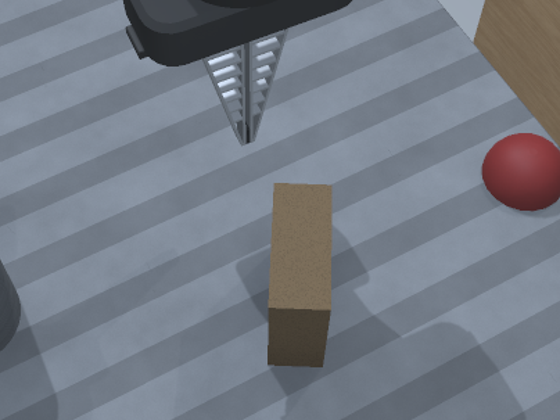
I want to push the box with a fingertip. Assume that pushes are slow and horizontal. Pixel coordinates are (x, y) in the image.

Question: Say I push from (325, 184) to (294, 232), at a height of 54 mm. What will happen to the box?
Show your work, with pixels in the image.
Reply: In the image, it goes mostly down.
The center of mass is at (299, 277). Projected to the push's height, it's at (299, 270).
The push's line passes left of the center of mass.
Pushing down, left of the center of mass, turns it counterclockwise.
Answer: It slides, and turns counterclockwise by about 15° (seen from above).
